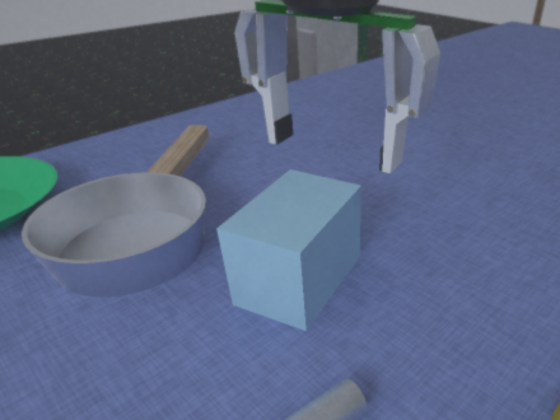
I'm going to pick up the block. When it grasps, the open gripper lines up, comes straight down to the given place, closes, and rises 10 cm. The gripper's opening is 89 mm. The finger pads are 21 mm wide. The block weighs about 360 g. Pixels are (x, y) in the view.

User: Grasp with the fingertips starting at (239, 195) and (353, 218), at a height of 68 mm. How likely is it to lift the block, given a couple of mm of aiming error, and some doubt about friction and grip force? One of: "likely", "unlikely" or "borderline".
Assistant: borderline
